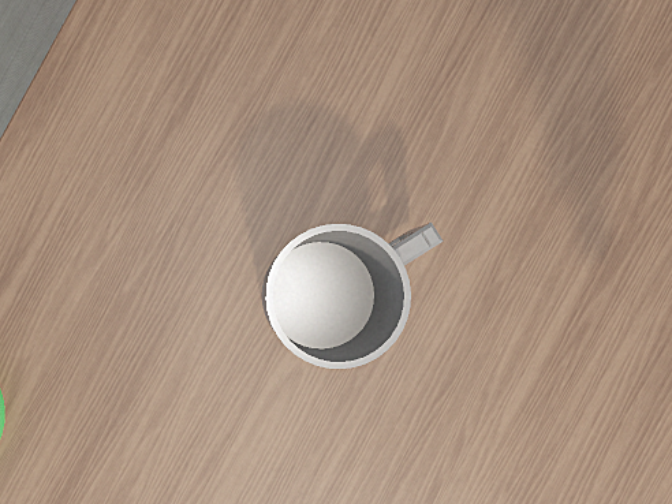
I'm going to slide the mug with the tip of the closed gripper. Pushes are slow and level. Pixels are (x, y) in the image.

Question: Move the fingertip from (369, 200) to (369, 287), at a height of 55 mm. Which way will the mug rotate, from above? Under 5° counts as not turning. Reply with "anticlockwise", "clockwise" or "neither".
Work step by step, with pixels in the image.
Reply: In the image, it goes mostly down.
The center of mass is at (335, 290). Projected to the push's height, it's at (340, 290).
The push's line passes right of the center of mass.
Pushing down, right of the center of mass, turns it clockwise.
Answer: clockwise
